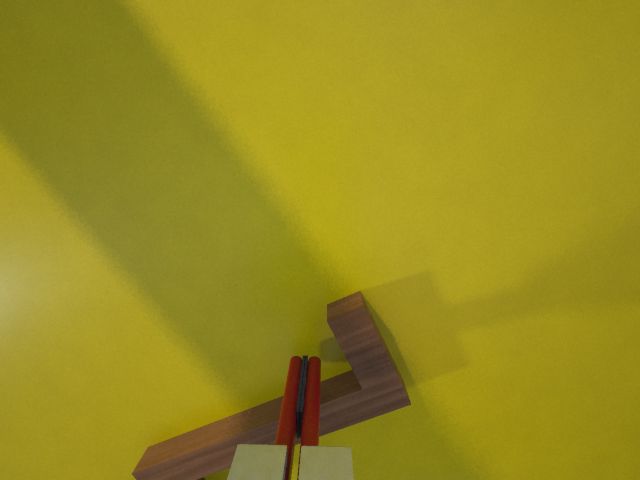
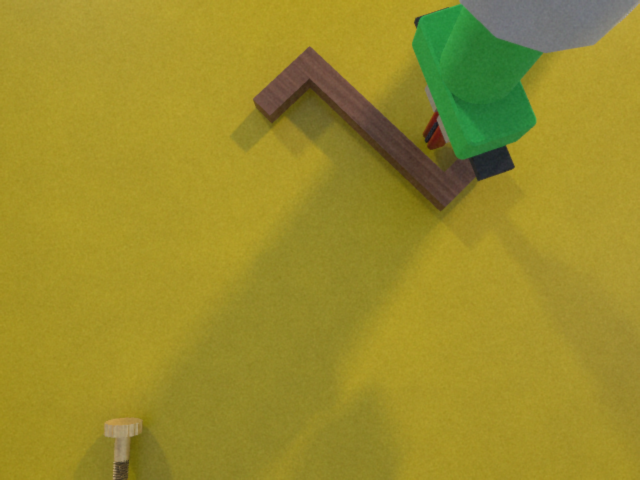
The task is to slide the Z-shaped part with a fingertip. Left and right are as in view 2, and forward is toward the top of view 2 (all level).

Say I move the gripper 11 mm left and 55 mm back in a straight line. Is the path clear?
No.
